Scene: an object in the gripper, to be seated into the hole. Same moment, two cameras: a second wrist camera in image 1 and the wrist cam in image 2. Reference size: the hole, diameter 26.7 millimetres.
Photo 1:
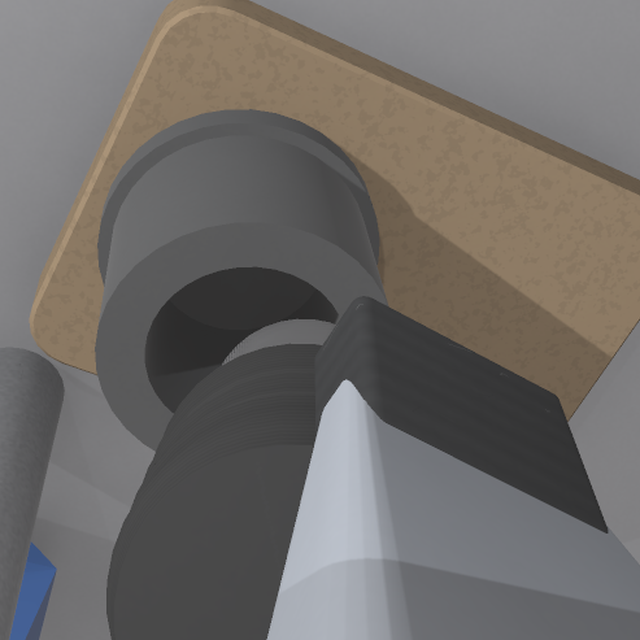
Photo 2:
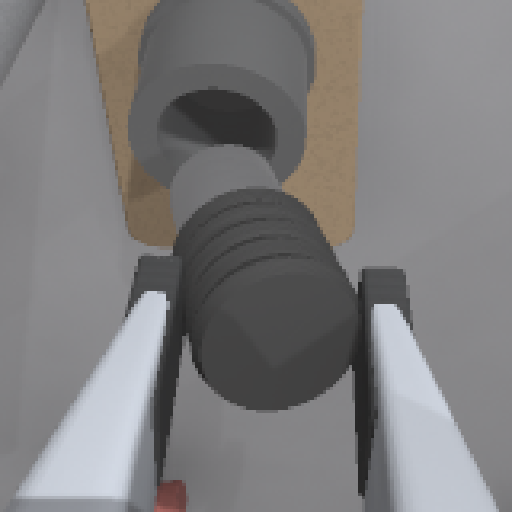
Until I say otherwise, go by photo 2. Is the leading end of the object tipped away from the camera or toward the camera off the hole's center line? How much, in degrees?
Away, 17°
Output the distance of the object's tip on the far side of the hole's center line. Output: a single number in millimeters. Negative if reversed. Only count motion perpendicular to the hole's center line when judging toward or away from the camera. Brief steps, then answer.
Photo 2: leading end at [222, 191], hole at [216, 137]
Photo 1: leading end at [303, 410], hole at [247, 355]
Let g be the gap along the axis, d the offset away from photo 2's camera, and s the offset to the right in photo 2
s ≈ 2.8 mm
In photo 2 it looks 11.4 mm out along the axis: 0.64 g + 0.77 d - 0.01 s = 11.4
In photo 1 it looks 6.5 mm across the axis (right is positive): 0.79 d + 0.61 s = 6.5
Solving: g = 10.6 mm, d = 6.1 mm
Final answer: 6.1
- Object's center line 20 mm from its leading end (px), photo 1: [301, 465]
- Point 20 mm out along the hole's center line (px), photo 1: [253, 454]
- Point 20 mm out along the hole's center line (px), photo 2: [208, 200]
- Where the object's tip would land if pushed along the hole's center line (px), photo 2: [226, 159]
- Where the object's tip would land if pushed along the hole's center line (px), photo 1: [297, 361]
